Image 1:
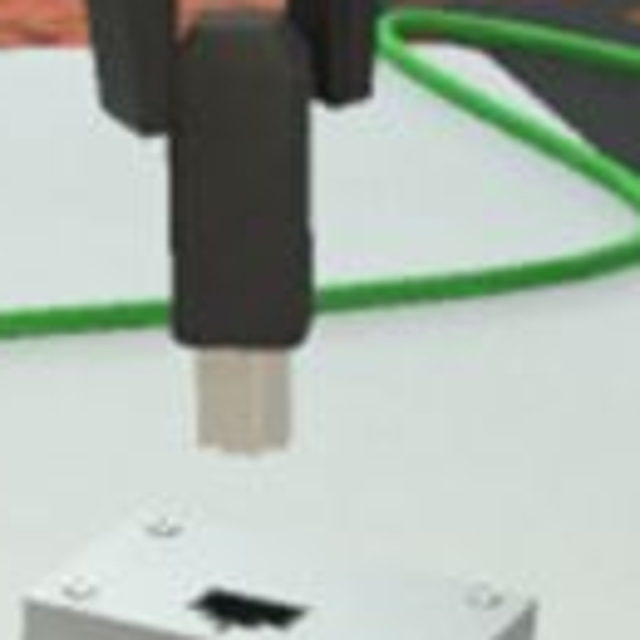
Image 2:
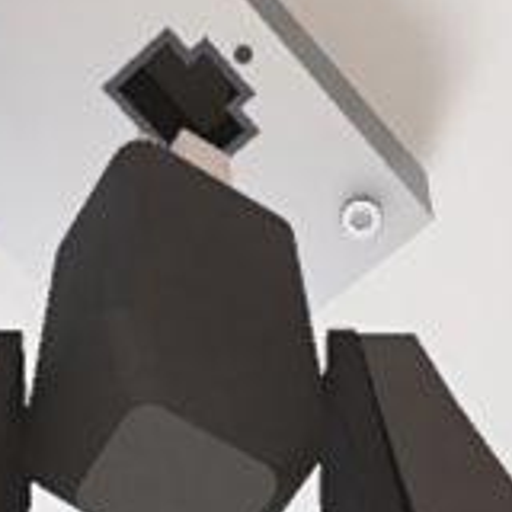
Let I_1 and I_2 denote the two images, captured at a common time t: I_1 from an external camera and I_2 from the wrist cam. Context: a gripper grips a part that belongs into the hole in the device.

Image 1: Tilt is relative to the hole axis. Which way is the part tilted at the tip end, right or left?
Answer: Right
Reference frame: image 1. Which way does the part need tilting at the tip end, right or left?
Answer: Left
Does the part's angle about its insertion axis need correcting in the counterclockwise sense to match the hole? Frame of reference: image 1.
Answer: No.
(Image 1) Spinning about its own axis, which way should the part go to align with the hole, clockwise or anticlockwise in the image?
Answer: It should go clockwise.
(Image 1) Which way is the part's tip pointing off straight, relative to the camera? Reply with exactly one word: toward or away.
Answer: away
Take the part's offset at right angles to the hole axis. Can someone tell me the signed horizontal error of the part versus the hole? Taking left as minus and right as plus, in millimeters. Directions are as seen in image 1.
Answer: -1.7 mm
